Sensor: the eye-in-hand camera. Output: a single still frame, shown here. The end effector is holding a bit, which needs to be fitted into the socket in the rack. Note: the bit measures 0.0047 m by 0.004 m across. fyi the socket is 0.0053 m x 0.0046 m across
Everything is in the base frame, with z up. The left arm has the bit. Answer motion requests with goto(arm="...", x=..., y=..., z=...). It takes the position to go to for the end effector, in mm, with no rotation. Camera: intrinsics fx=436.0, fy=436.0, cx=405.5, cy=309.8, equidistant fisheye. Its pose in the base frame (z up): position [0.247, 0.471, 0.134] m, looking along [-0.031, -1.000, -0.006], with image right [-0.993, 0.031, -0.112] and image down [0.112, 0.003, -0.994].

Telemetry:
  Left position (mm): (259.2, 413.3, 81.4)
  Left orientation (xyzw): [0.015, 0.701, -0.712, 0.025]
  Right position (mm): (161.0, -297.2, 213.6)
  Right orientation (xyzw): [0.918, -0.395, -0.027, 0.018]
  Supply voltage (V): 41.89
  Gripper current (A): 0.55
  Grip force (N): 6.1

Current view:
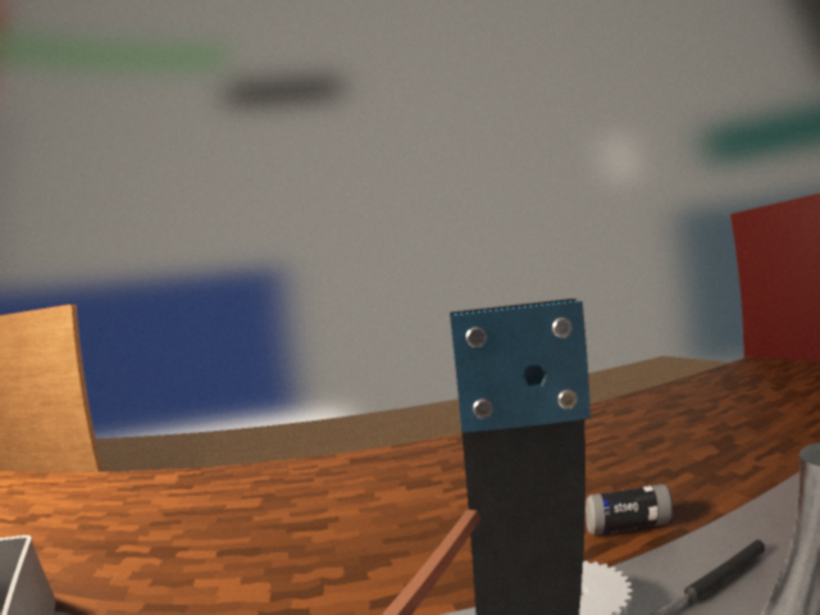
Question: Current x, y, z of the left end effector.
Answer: (259.2, 413.3, 81.4)
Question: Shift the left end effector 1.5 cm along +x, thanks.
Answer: goto(arm="left", x=274.2, y=413.3, z=81.4)
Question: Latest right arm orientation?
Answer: [0.918, -0.395, -0.027, 0.018]
